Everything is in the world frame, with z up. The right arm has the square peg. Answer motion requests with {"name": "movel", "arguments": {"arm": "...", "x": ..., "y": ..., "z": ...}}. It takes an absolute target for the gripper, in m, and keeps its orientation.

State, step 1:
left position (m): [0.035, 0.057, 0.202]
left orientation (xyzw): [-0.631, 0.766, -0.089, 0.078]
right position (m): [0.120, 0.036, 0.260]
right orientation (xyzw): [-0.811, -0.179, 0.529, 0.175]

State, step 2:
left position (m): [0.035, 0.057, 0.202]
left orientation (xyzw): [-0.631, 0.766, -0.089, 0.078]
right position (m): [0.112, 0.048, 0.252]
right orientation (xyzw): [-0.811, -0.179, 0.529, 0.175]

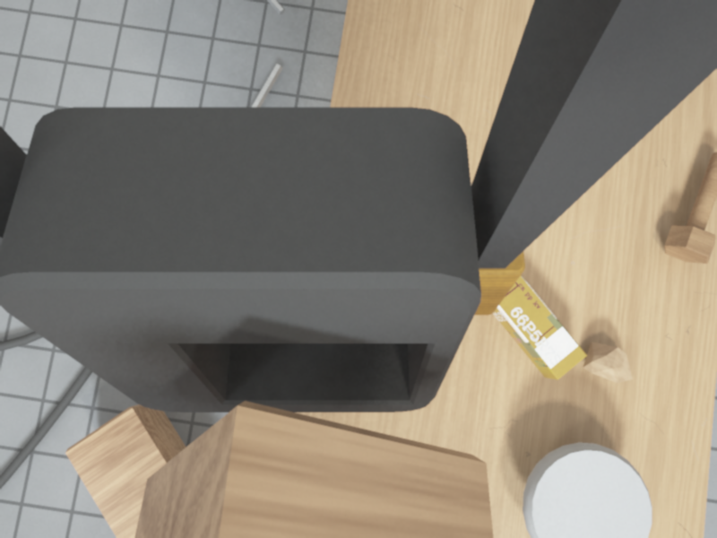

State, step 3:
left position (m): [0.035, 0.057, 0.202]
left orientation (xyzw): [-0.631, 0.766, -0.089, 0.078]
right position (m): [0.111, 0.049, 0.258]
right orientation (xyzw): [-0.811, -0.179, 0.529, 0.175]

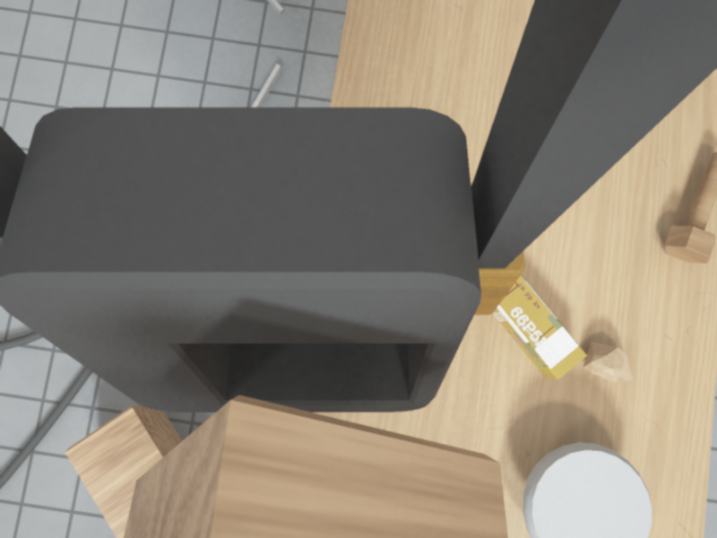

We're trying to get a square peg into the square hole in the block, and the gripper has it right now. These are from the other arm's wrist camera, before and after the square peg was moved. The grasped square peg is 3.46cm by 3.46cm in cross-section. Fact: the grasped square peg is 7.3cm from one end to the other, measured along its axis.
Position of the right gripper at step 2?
[0.112, 0.048, 0.252]

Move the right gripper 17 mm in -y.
{"name": "movel", "arguments": {"arm": "right", "x": 0.111, "y": 0.032, "z": 0.258}}
